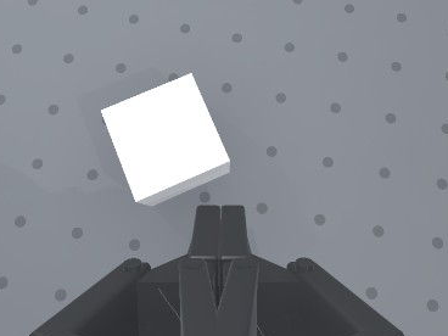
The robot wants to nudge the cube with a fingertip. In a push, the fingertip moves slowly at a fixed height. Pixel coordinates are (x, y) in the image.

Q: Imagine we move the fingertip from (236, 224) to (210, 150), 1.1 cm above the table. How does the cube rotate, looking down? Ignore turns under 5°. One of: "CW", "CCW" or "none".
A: CCW
